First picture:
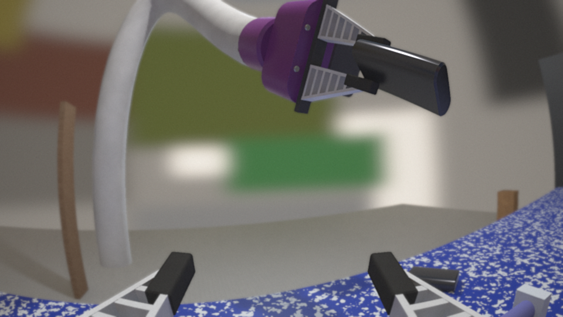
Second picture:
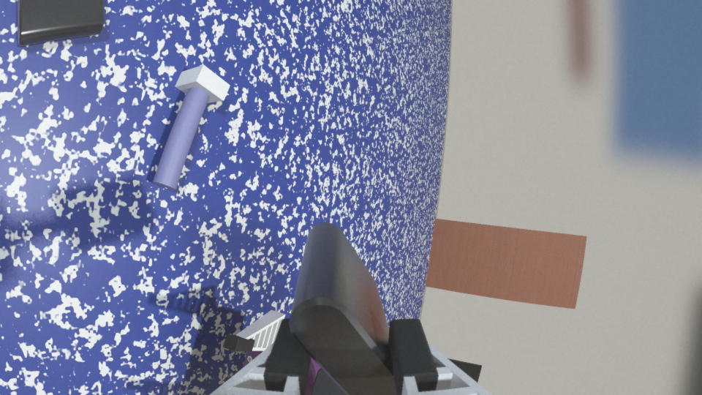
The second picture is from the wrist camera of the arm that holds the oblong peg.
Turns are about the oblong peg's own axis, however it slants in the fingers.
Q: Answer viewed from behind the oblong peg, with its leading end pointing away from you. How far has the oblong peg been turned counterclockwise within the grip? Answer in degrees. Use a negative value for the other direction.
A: +32
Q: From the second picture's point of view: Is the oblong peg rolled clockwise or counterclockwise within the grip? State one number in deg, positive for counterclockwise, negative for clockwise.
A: +32
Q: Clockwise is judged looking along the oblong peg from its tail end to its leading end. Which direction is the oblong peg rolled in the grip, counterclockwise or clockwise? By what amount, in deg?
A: Counterclockwise, 32 degrees
